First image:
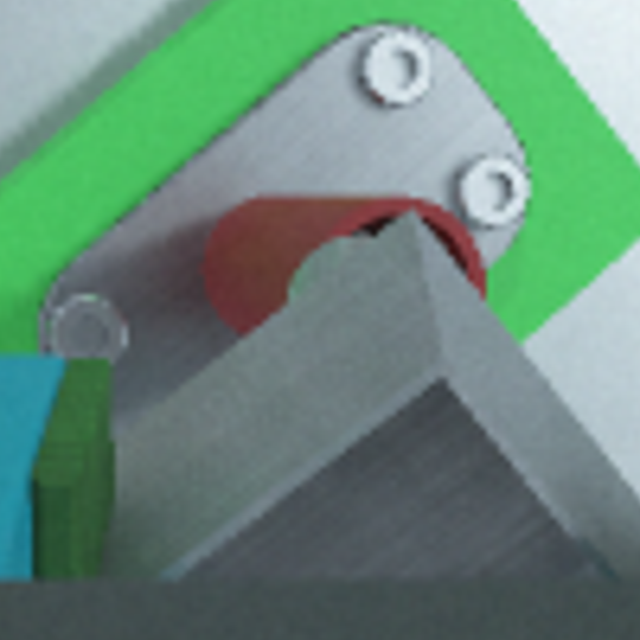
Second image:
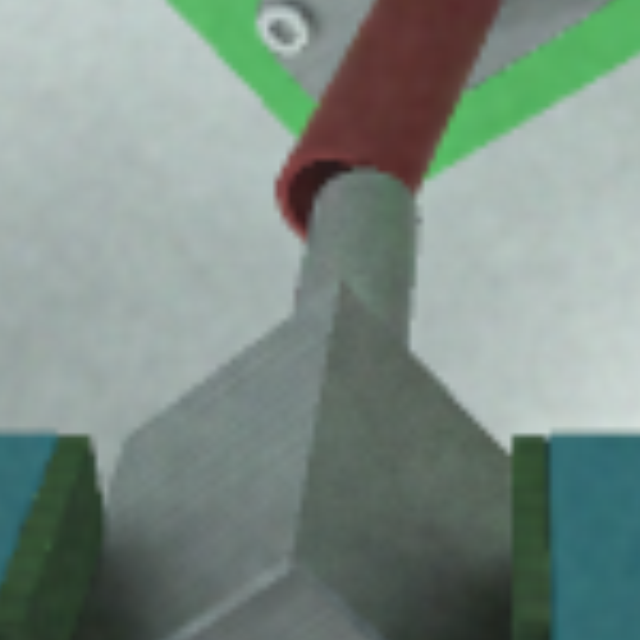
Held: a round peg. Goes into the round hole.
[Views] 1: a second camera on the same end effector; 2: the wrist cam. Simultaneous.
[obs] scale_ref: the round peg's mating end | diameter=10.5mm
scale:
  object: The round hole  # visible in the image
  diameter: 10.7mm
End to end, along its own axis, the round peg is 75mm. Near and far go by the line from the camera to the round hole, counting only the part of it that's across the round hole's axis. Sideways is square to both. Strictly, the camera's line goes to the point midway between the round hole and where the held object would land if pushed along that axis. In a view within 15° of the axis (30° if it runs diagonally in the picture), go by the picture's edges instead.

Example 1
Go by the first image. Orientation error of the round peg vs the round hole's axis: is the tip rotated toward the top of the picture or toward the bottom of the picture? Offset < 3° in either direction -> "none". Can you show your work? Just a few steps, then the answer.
Tip at (360, 304)
50 mm back along its center line: (382, 521)
If it were straight, that would be at (589, 345)
The difference has a component of 174.8 px toward the bottom of the picture
At about 18.6 px/mm, that's 174.8 / 18.6 = 9.4 mm
Its rear end leans asin(9.4 / 50) = 11° that way, so its tip points toward the top of the picture
=> up

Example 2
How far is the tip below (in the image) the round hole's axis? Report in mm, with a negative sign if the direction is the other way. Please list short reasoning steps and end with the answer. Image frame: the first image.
Tip at (360, 304), round hole at (400, 286)
Gap along the axis ≈ 2.7 mm
Pushed straight in, it lands at (350, 302)
Its miss has a component of 15.5 px toward the bottom of the picture
Scale that way ≈ 13.76 px/mm
Offset = 15.5 / 13.76 = 1.1 mm
=> 1.1

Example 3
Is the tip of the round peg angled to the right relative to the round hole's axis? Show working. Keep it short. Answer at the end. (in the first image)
Tip at (360, 304)
50 mm back along its center line: (382, 521)
If it were straight, that would be at (589, 345)
The difference has a component of 194.6 px to the left
At about 17.86 px/mm, that's 194.6 / 17.86 = 10.9 mm
Its rear end leans asin(10.9 / 50) = 13° that way, so its tip points to the right
=> yes
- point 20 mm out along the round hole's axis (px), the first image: (479, 298)
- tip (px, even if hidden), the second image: (367, 217)
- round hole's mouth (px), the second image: (339, 205)
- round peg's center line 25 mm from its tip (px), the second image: (346, 347)
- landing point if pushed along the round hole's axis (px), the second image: (374, 200)

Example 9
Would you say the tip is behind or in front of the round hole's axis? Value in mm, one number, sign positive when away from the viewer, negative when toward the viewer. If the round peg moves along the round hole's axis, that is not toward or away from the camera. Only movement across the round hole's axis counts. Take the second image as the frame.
-2.6
